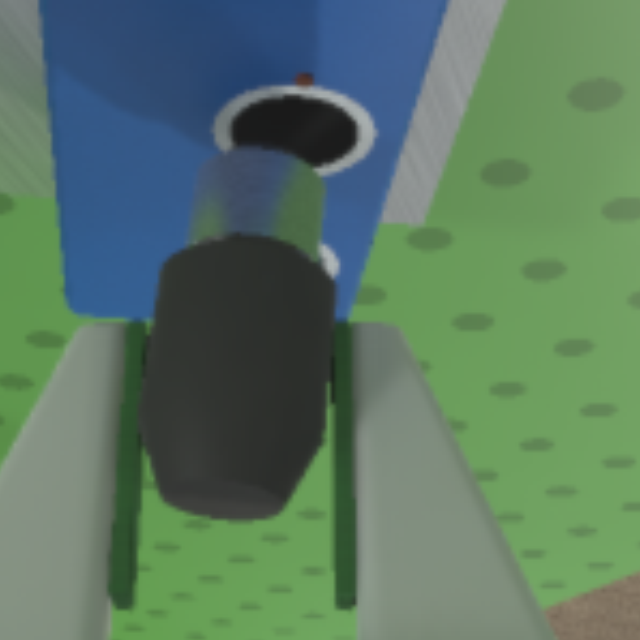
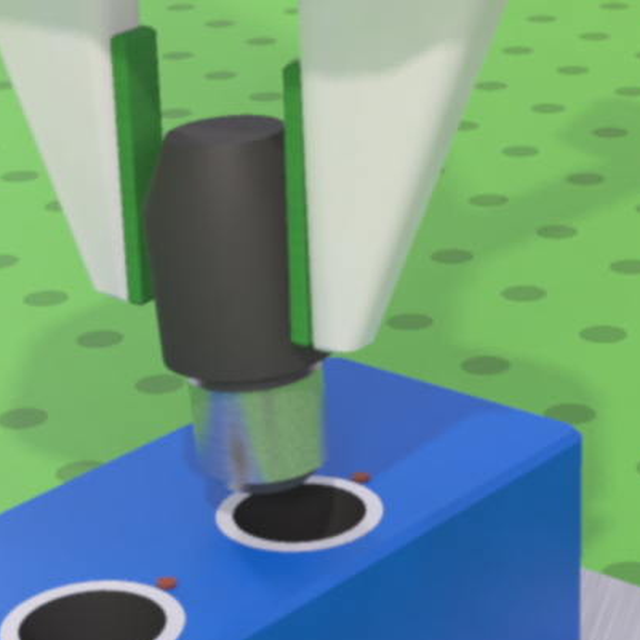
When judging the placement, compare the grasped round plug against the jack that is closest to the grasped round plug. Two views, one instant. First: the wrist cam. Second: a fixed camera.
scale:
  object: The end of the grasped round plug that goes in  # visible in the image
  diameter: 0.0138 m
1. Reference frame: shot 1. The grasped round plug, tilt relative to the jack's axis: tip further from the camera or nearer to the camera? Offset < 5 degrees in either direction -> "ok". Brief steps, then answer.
If it were straight, the grasped round plug would be seen about 57° from end-on
It's seen about 58° from end-on
Its rear end leans 58 - 57 = 1° further from the camera, so its tip points nearer to the camera
Final answer: ok
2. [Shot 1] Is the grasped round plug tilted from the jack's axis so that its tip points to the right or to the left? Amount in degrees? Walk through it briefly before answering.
Tip at (262, 168)
30 mm back along its center line: (230, 433)
If it were straight, that would be at (251, 433)
The difference has a component of 21.2 px to the left
At about 10.52 px/mm, that's 21.2 / 10.52 = 2.0 mm
Its rear end leans asin(2.0 / 30) = 4° that way, so its tip points to the right
Final answer: Right, 4 degrees
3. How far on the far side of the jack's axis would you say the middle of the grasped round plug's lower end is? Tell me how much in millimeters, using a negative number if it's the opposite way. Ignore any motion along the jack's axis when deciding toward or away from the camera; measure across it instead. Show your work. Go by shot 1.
Shot 1: tip at (262, 168), jack at (294, 133)
Shot 2: tip at (267, 474), jack at (299, 512)
Let g be the gap along the axis, d the offset away from shot 1's camera, and s the offset to the right in shot 1
s ≈ -3.2 mm
In shot 1 it looks 3.8 mm out along the axis: 0.82 g + 0.57 d + 0.01 s = 3.8
In shot 2 it looks 4.1 mm out along the axis: 0.89 g - 0.35 d - 0.28 s = 4.1
Solving: g = 4.0 mm, d = 1.0 mm
Final answer: +1.0
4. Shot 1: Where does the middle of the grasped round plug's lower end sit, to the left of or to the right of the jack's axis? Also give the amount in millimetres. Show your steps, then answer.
Tip at (262, 168), jack at (294, 133)
Gap along the axis ≈ 4.0 mm
Pushed straight in, it lands at (264, 137)
Its miss has a component of 30.0 px to the left
Scale that way ≈ 9.31 px/mm
Offset = 30.0 / 9.31 = 3.2 mm
Final answer: Left, 3.2 mm
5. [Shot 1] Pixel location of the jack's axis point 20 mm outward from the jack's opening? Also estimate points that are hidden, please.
(289, 299)
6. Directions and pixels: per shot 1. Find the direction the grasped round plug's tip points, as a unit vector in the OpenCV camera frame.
[0.09, -0.86, 0.49]
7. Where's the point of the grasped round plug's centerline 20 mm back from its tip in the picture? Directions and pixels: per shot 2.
(244, 292)
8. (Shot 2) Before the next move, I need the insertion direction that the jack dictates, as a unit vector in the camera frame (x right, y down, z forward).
[0.02, 0.91, 0.42]
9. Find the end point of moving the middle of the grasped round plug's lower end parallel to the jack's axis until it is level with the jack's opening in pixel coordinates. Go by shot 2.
(269, 508)
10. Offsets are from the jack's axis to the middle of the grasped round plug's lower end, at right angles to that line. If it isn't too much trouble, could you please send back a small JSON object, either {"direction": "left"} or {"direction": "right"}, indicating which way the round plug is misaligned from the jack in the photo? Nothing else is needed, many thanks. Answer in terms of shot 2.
{"direction": "left"}
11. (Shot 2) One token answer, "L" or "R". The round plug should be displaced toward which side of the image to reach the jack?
R
